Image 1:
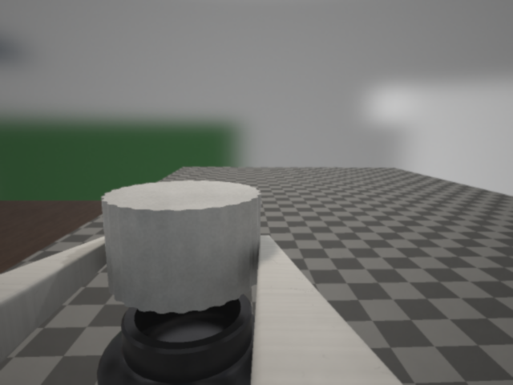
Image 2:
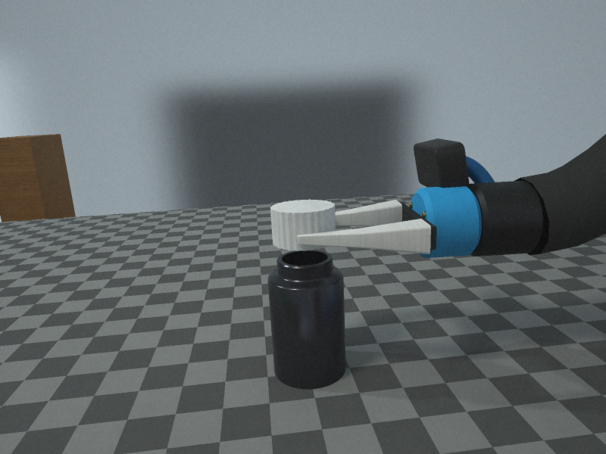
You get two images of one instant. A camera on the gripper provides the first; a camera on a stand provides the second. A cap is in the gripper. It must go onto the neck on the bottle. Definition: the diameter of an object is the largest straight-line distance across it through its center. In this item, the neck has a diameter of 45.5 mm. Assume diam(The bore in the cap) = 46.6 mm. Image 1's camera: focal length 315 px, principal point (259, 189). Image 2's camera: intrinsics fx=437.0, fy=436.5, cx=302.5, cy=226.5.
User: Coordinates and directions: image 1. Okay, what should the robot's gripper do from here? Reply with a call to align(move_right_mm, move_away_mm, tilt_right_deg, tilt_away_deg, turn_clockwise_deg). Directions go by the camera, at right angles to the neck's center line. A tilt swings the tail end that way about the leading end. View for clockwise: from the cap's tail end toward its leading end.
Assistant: align(0.1, 0.5, 0, 0, 0)
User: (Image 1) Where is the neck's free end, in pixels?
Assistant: (189, 308)
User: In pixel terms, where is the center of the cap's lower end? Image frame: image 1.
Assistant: (187, 272)
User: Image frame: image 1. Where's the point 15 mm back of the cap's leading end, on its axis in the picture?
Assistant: (186, 231)
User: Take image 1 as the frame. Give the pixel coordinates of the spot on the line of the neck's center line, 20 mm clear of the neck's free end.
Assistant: (187, 256)
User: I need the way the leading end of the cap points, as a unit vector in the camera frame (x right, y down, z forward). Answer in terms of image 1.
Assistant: [-0.01, 0.98, 0.18]
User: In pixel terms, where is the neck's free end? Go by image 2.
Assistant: (304, 257)
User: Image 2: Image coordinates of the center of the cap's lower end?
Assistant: (304, 241)
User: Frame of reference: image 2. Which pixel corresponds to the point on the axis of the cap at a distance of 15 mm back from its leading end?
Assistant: (303, 223)
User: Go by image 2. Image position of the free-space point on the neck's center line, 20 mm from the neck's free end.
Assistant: (303, 233)
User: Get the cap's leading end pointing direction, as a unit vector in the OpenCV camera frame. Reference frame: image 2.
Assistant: [0.05, 0.97, 0.25]
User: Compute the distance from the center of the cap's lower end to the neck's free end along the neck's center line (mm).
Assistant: 14
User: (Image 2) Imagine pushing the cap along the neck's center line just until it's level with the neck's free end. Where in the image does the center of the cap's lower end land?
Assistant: (305, 257)
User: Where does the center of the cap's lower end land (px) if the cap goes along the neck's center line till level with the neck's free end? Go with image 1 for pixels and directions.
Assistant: (189, 309)
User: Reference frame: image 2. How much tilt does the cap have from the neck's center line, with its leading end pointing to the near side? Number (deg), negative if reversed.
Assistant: 0.1
